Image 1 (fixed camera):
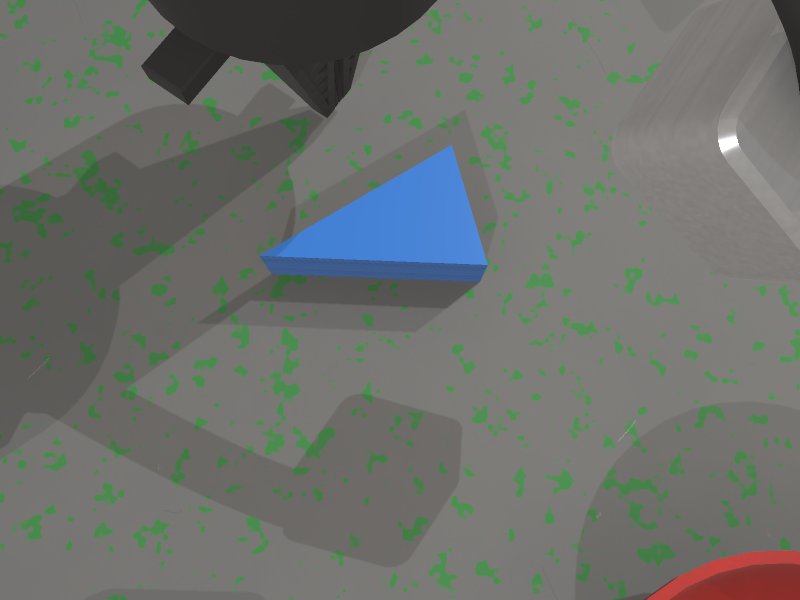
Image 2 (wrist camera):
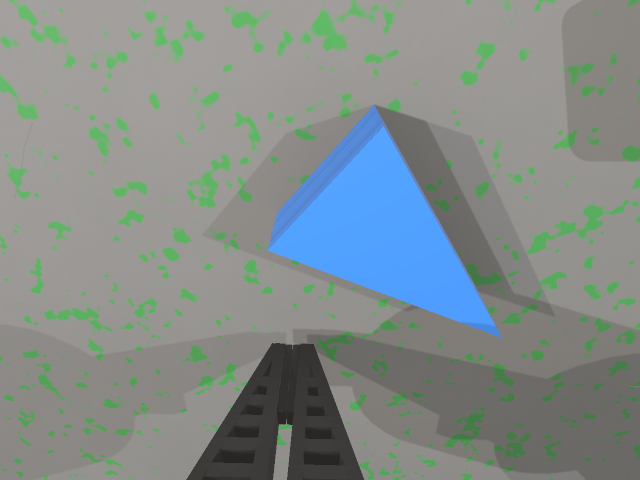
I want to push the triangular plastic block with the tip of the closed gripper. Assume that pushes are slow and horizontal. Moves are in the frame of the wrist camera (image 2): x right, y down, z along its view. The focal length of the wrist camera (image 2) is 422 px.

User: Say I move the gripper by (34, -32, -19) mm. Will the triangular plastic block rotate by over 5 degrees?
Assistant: Yes.
